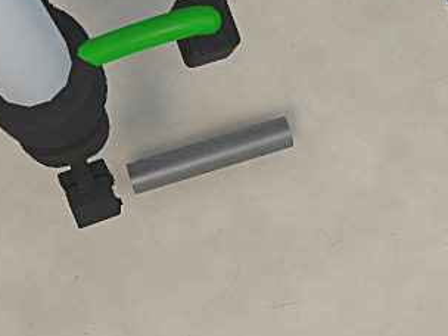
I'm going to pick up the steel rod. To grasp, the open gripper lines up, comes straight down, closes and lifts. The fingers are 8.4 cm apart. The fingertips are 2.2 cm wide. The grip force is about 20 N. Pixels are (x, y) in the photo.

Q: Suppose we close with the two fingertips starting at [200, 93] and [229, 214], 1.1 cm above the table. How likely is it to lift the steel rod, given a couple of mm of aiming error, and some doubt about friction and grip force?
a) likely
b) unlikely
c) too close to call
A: c
